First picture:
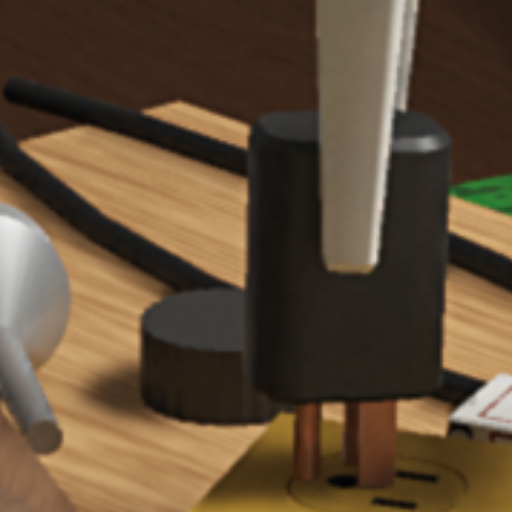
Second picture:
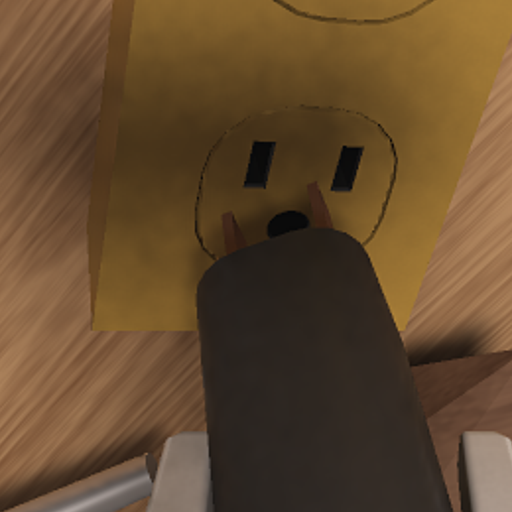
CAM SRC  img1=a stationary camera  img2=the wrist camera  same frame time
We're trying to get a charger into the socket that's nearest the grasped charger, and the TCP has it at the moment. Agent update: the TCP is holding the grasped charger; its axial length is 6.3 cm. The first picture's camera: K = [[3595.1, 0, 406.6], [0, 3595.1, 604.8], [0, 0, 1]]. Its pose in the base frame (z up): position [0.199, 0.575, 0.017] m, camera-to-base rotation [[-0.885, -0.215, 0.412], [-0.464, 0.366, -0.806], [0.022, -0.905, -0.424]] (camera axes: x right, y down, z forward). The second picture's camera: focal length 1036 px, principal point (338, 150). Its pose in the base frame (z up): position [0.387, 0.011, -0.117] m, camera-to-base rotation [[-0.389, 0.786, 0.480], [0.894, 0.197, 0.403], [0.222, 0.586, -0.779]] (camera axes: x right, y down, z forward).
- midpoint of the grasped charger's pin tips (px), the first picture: (339, 476)
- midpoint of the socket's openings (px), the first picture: (377, 485)
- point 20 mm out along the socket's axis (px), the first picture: (379, 378)
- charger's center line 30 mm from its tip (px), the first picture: (344, 311)
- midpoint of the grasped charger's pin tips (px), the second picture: (287, 236)
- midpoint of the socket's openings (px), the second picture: (296, 196)
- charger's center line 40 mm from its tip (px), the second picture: (332, 463)
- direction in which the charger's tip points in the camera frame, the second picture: [-0.17, -0.58, 0.79]
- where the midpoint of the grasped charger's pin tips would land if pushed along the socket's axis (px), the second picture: (286, 233)
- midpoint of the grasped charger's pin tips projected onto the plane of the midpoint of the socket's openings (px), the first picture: (339, 480)
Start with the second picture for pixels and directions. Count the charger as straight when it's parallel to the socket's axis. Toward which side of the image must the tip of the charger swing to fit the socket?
Left
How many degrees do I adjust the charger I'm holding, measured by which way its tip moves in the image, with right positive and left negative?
-3°
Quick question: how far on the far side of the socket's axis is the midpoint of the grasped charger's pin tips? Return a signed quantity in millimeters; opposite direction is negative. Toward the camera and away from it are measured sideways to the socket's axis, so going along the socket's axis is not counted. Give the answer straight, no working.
6.4
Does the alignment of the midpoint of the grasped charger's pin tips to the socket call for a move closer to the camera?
yes
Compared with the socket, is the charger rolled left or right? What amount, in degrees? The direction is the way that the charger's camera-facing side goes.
left, 30°
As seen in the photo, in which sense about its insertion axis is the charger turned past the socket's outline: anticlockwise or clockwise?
anticlockwise
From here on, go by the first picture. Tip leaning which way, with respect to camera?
Toward the camera.
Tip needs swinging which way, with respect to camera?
Away from the camera.
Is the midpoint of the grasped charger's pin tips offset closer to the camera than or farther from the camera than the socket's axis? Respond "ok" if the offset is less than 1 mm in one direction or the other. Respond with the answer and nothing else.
farther
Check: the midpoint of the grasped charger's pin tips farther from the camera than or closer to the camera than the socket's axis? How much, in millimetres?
farther, 2.2 mm
